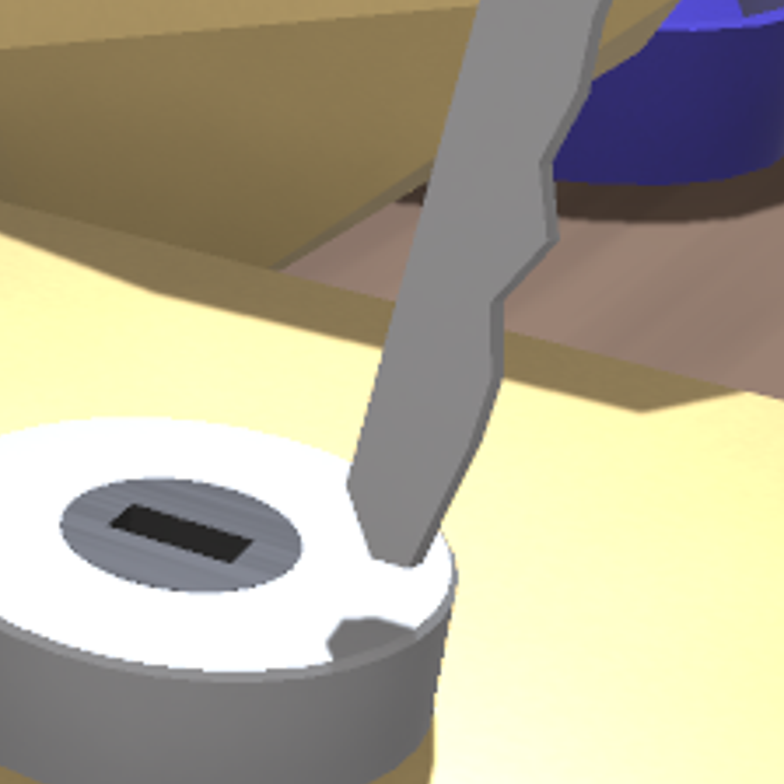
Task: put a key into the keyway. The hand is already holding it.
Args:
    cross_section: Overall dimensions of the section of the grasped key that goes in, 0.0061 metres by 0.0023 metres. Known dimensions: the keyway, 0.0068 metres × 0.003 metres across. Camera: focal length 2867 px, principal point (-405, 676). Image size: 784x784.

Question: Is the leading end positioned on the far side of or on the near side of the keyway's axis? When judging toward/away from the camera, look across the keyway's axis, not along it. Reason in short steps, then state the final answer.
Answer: Leading end at (396, 561), keyway at (180, 533)
Gap along the axis ≈ 2.8 mm
Pushed straight in, it lands at (387, 612)
Its miss has a component of 48.1 px to the near side
Scale that way ≈ 9.59 px/mm
Offset = 48.1 / 9.59 = 5.0 mm
So: Near side
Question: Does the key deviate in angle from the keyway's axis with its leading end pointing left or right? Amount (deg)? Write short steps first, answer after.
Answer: Leading end at (396, 561)
20 mm back along its center line: (515, 144)
If it were straight, that would be at (469, 163)
The difference has a component of 48.4 px right
At about 23.16 px/mm, that's 48.4 / 23.16 = 2.1 mm
Its top leans asin(2.1 / 20) = 6° that way, so its leading end points left
So: 6° left
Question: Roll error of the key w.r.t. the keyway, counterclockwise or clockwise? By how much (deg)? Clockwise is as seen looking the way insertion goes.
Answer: 1° counterclockwise
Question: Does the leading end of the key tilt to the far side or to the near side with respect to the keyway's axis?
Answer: Near side
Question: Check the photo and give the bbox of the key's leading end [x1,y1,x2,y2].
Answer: [371, 553, 422, 569]
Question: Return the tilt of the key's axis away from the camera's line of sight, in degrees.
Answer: 80
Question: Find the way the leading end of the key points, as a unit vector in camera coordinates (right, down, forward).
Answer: [-0.19, 0.94, 0.28]
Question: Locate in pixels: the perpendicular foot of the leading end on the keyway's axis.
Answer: (187, 484)
